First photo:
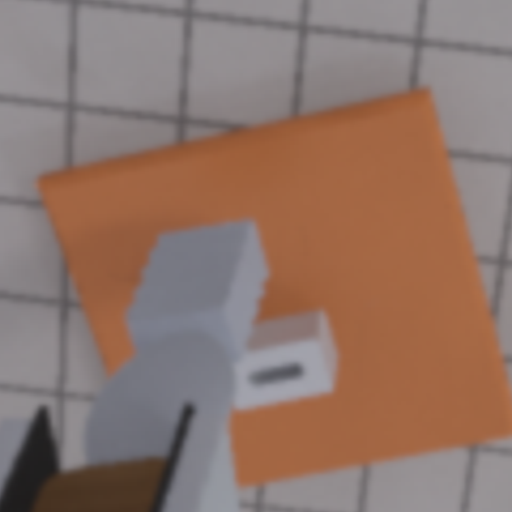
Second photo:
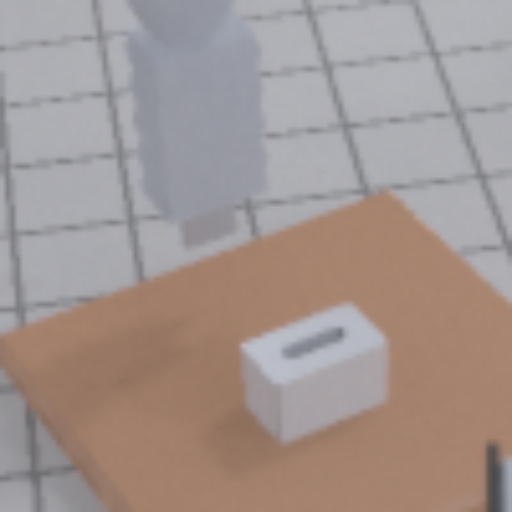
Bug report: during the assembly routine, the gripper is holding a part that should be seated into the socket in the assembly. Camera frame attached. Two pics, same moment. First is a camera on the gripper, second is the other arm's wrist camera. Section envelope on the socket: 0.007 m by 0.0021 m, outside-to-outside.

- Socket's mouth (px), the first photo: (276, 374)
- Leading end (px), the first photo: (222, 228)
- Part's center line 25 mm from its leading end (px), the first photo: (183, 341)
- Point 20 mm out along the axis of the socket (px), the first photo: (255, 467)
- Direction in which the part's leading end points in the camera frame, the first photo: [0.10, -0.46, 0.88]
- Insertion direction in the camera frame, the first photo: [0.08, -0.43, 0.90]
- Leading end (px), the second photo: (209, 238)
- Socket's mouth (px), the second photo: (313, 343)
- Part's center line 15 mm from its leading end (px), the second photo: (199, 120)
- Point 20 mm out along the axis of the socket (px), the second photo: (305, 173)
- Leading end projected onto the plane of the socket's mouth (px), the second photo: (209, 240)
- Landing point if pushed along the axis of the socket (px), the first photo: (222, 227)

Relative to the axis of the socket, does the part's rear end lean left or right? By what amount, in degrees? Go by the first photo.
0.3 degrees left

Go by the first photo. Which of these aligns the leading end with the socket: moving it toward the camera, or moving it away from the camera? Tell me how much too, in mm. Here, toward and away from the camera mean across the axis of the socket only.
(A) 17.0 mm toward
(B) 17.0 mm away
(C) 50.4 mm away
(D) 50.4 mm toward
B

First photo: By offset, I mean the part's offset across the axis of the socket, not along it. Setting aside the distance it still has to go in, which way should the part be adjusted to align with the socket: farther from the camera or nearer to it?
Farther

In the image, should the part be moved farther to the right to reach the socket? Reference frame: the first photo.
Yes

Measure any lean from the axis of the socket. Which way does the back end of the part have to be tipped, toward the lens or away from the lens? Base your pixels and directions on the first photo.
Toward the lens

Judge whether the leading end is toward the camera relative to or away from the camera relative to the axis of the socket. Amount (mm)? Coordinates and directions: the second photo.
17.7 mm away

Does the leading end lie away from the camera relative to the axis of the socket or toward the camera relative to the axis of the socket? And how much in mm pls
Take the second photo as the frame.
17.7 mm away
